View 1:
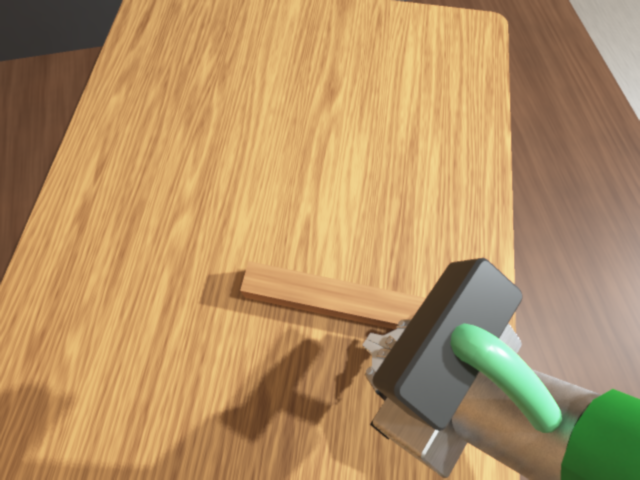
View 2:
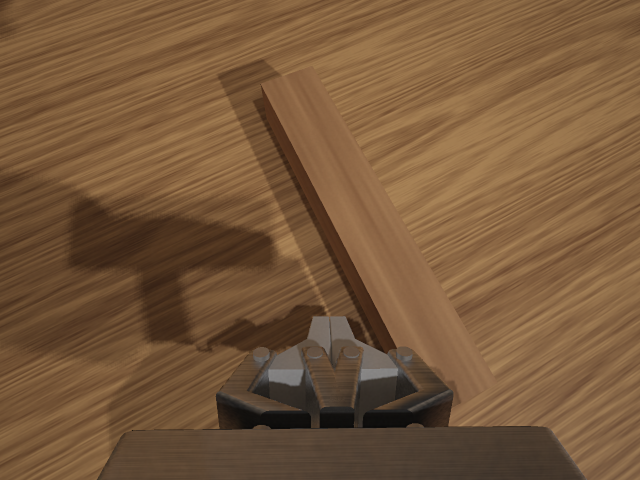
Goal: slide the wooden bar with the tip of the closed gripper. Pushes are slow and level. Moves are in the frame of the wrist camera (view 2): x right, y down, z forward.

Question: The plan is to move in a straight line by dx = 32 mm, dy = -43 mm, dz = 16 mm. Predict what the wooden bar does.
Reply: It slides, and turns counterclockwise by about 30° (seen from above).
